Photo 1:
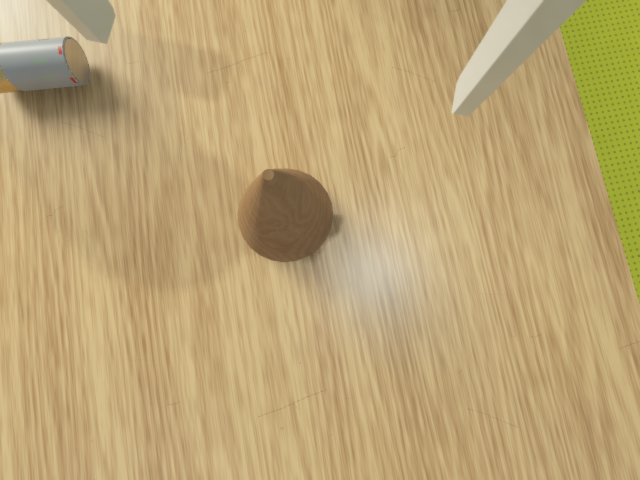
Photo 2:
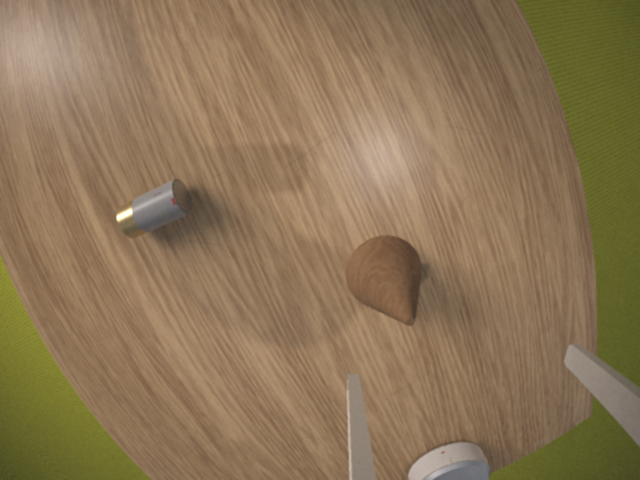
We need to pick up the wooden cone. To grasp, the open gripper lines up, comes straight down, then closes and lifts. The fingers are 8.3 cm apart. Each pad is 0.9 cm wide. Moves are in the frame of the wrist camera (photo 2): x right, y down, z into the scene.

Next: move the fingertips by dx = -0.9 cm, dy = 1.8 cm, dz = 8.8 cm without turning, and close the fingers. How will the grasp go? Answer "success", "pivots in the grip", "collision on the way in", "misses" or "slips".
misses

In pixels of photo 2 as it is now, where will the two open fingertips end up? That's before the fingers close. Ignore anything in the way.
[324, 348] and [459, 340]

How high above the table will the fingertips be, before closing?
5.5 cm
